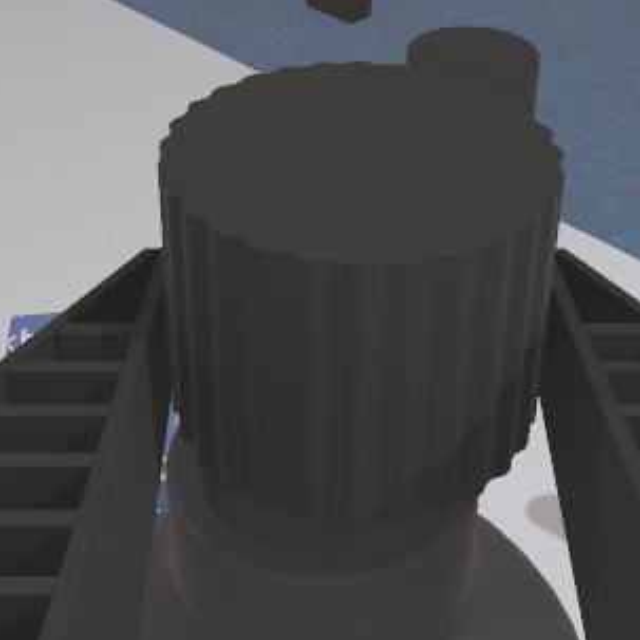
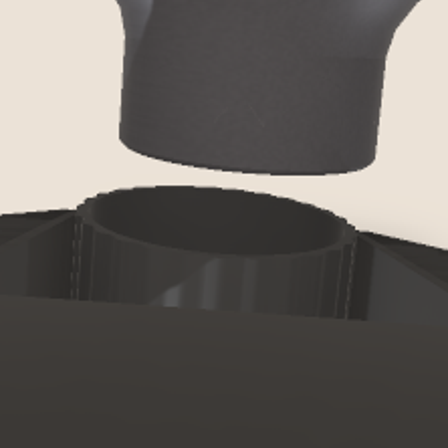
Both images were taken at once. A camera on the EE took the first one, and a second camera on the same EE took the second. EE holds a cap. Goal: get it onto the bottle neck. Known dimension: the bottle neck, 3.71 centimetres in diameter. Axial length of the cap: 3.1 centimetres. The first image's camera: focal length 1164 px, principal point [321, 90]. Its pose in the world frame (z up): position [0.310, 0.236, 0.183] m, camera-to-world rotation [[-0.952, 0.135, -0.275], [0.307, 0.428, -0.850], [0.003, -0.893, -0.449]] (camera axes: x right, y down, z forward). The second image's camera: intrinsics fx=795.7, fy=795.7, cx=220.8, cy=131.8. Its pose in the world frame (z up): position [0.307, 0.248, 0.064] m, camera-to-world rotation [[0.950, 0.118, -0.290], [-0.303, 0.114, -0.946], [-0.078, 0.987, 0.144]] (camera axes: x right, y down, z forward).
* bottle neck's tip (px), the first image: [323, 452]
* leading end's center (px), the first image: [353, 384]
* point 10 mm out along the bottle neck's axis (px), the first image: [323, 387]
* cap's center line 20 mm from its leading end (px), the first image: [357, 238]
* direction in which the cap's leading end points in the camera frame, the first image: [-0.01, 0.89, 0.45]
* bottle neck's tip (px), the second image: [246, 149]
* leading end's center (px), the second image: [217, 216]
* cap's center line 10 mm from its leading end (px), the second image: [211, 281]
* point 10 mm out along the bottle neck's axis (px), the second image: [240, 216]
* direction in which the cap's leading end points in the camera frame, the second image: [0.09, -0.99, -0.14]
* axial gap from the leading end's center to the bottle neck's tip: 10.3 mm
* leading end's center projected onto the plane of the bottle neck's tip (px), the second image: [222, 148]
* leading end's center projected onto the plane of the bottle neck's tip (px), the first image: [352, 452]

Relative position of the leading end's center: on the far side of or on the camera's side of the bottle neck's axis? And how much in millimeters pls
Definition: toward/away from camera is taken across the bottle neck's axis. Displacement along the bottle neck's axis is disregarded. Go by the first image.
0.2 mm to the far side

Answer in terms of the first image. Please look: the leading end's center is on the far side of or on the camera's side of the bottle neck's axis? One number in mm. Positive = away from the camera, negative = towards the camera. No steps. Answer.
0.2

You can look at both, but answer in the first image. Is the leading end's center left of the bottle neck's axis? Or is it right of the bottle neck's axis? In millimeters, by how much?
3.4 mm right

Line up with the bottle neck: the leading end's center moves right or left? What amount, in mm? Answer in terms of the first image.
3.4 mm left

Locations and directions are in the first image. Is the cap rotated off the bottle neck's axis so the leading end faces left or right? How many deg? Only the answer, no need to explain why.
0.4° left
